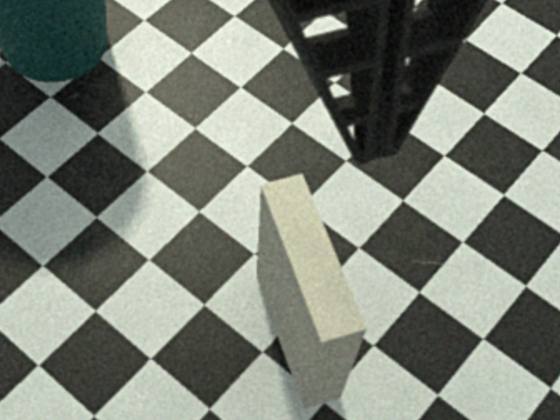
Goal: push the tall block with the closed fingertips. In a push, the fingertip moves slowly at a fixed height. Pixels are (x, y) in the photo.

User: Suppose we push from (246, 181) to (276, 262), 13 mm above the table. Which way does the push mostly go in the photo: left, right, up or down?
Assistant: down

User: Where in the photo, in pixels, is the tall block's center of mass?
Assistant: (303, 298)

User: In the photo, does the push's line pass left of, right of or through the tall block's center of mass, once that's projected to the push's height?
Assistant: Through it

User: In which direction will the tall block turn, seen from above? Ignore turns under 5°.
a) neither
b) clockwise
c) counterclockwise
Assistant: a
